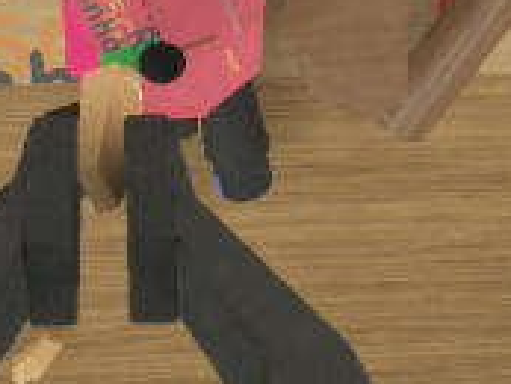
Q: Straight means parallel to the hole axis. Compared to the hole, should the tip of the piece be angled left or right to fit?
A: Left.
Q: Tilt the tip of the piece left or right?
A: Left
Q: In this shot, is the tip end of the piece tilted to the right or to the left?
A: It's tilted to the right.
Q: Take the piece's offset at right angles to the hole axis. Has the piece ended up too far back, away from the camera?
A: Yes
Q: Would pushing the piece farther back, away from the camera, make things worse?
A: Yes
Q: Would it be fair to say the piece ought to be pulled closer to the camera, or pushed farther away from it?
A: pulled
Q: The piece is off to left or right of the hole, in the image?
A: Left
